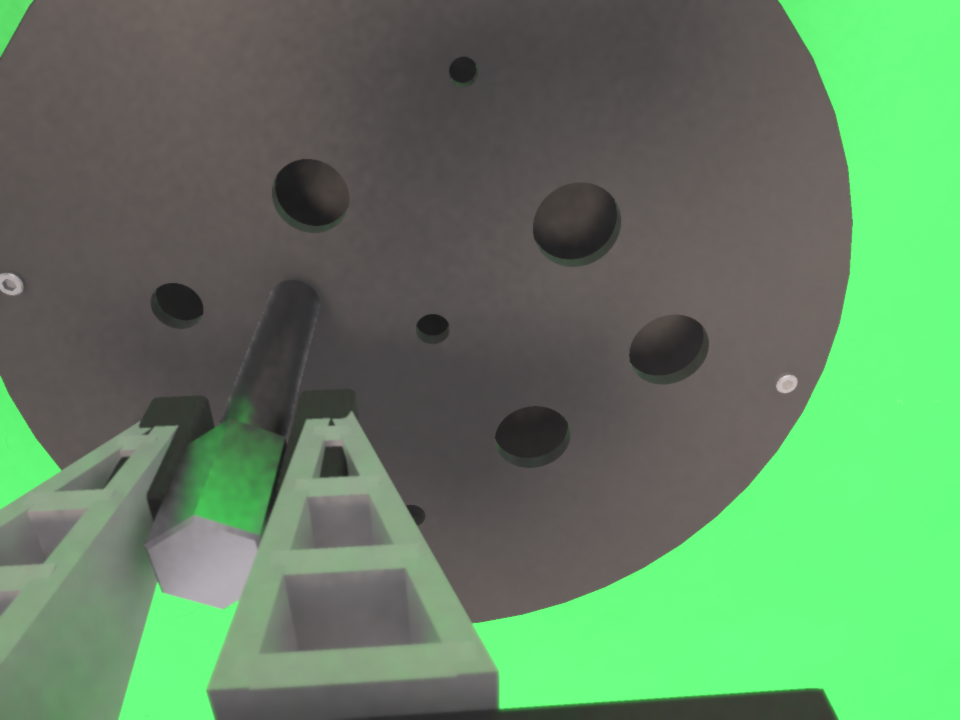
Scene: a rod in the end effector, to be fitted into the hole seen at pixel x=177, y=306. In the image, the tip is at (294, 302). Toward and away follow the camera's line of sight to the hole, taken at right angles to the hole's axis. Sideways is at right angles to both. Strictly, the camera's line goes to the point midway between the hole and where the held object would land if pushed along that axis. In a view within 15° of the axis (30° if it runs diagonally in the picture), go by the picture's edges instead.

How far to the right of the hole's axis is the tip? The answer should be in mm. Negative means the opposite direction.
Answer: 18.8
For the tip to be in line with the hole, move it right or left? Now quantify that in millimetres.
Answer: Left, 18.8 mm
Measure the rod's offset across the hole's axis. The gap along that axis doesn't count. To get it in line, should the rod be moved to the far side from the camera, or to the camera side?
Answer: To the far side from the camera, 13.1 mm.
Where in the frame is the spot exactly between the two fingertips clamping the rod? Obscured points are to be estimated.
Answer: (257, 412)
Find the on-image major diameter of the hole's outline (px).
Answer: 55 px
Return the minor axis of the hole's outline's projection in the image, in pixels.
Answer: 44 px
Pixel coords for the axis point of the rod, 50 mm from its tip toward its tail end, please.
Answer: (239, 471)
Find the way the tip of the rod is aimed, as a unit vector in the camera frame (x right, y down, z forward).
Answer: [-0.06, -0.51, 0.86]
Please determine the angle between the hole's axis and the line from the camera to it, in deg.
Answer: 31°
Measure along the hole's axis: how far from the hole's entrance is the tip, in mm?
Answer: 3.6 mm
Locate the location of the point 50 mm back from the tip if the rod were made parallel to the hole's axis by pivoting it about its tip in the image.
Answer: (239, 471)
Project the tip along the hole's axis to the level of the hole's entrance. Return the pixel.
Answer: (297, 294)
